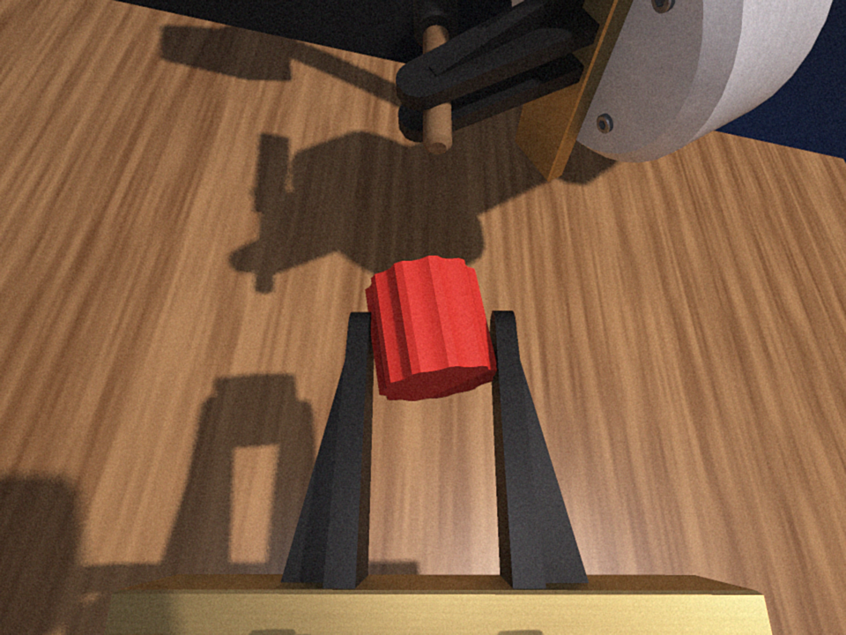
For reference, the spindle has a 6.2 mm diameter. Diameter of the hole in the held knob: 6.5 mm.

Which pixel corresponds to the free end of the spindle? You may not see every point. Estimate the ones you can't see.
(437, 148)

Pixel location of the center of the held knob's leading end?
(420, 284)

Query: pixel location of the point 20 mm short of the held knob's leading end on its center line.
(438, 380)

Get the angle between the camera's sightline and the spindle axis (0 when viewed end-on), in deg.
50.1°

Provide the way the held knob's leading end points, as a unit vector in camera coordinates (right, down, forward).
[-0.16, -0.91, 0.37]

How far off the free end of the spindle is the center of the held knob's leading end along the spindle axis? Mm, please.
30 mm

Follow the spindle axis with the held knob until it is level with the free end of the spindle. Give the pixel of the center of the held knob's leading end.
(420, 160)

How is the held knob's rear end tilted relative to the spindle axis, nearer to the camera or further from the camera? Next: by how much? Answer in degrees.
Nearer, 0.8°

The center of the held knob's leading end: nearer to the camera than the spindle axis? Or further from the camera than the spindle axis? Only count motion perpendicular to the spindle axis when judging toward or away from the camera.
Further

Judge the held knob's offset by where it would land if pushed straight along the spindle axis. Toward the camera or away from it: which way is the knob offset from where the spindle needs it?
Away

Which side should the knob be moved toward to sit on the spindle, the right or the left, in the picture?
right
